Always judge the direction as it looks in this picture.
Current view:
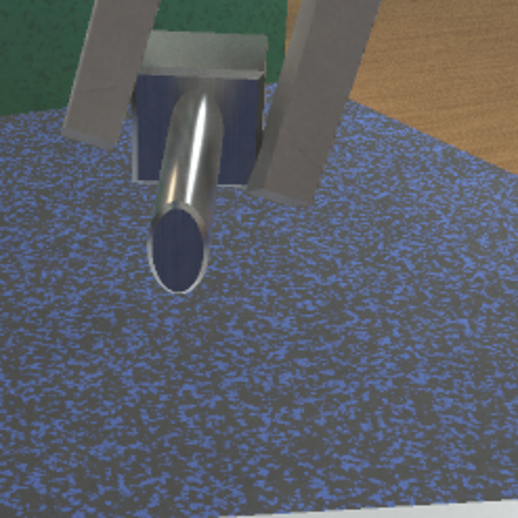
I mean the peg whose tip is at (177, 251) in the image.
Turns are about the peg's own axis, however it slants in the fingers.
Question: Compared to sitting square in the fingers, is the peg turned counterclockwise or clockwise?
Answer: Counterclockwise
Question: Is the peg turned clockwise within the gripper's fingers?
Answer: No
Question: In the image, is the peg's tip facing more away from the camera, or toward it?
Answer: Toward
